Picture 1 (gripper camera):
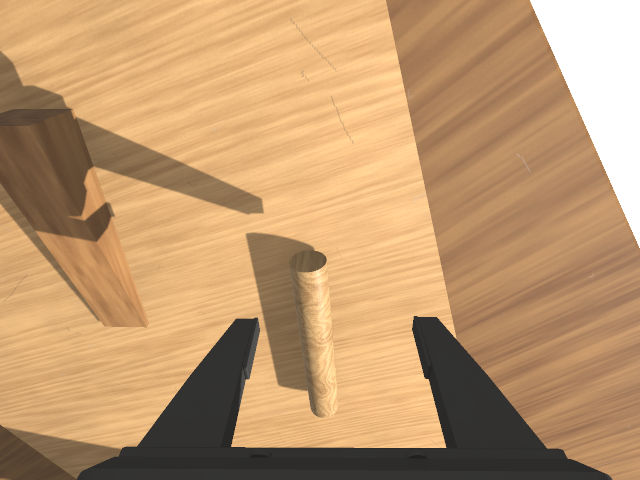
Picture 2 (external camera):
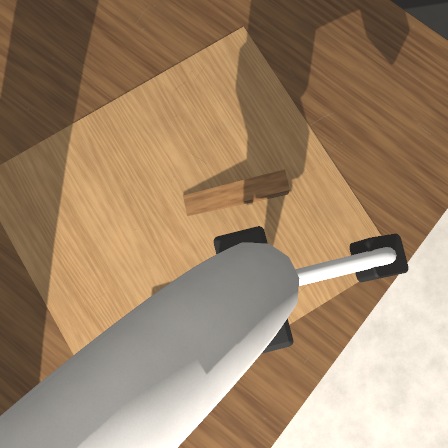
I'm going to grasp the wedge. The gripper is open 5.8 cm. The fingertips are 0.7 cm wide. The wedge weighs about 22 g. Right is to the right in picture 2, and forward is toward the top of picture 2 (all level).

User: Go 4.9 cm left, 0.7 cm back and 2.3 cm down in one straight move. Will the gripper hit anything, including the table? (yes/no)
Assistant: no
